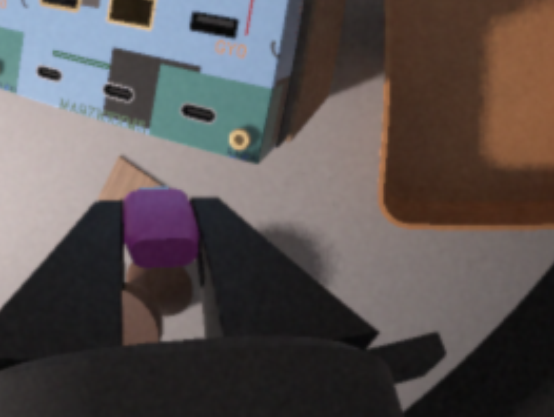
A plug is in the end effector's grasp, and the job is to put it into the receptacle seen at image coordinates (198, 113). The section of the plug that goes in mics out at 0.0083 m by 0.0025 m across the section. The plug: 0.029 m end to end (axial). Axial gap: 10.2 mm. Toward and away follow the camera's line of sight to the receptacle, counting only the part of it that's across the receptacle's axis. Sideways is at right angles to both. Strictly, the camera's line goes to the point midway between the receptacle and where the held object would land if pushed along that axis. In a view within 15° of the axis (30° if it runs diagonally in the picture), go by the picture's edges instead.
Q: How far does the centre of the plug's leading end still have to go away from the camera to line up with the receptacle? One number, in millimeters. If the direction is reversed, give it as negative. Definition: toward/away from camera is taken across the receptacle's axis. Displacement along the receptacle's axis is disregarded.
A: -16

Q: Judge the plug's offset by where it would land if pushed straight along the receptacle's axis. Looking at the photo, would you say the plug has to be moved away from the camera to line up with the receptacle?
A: No

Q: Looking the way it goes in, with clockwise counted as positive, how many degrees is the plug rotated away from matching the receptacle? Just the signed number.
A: -9

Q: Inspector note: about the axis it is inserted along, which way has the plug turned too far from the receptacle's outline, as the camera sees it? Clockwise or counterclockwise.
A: counterclockwise

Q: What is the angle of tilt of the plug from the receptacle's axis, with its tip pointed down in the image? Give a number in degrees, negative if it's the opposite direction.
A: -21

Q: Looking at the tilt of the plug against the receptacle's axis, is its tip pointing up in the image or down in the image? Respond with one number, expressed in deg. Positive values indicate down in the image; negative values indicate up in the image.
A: -21

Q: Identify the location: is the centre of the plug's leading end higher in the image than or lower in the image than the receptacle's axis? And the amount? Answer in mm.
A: lower, 12 mm

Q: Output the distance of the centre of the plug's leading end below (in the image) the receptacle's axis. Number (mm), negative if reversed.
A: +12

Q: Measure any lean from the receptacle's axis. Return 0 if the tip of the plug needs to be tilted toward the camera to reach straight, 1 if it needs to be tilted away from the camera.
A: 0

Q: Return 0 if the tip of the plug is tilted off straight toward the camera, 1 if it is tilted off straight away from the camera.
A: 1
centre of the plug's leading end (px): [153, 191]
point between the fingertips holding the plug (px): [156, 203]
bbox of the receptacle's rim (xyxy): [181, 104, 214, 122]
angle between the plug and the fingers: 24 degrees
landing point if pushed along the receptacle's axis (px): [170, 180]
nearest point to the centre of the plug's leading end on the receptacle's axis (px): [182, 119]
